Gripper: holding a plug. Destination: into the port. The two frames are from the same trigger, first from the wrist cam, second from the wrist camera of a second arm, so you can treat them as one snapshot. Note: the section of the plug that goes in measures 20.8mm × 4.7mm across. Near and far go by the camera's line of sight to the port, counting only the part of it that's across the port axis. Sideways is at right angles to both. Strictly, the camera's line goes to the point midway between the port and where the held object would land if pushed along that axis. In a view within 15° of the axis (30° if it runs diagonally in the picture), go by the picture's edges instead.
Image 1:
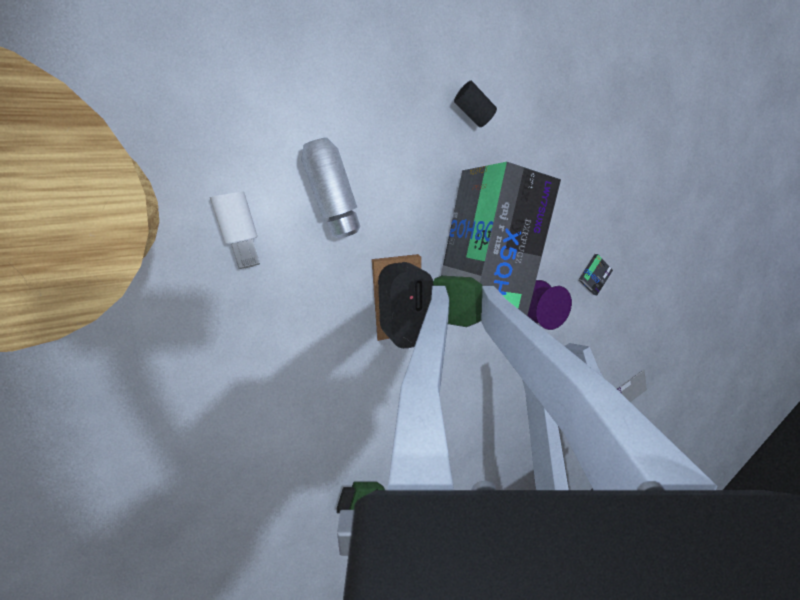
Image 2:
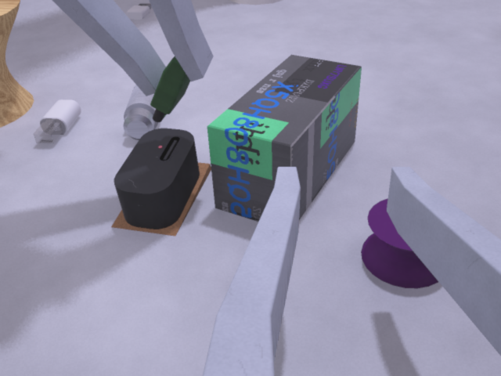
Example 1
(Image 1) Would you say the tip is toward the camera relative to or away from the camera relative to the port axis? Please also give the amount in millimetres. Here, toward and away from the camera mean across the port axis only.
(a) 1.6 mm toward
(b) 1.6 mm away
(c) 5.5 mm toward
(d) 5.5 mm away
c

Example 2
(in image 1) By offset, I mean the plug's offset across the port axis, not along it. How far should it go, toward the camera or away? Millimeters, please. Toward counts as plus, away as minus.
-5.5 mm

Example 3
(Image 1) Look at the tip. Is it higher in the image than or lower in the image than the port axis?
Higher

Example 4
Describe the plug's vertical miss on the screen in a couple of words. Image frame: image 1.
Too far up

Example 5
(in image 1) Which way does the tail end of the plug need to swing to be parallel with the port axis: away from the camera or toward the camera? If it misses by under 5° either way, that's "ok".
Toward

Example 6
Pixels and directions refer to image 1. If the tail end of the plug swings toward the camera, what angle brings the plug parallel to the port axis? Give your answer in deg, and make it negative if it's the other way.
+18

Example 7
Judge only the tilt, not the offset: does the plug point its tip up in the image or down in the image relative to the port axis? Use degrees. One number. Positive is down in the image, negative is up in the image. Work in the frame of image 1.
+22

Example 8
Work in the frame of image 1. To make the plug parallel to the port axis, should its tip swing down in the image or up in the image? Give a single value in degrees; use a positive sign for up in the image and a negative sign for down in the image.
+22
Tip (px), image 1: (427, 297)
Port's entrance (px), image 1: (418, 296)
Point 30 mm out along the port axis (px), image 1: (441, 311)
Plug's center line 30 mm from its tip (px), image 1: (472, 302)
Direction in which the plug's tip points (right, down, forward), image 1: [-0.76, -0.10, 0.65]
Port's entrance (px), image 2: (170, 148)
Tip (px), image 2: (162, 112)
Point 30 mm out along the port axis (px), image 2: (160, 98)
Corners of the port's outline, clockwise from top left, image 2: (172, 136), (181, 137), (167, 161), (158, 160)
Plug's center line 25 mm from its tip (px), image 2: (179, 71)
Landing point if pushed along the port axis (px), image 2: (168, 142)
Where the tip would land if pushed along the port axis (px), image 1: (414, 289)
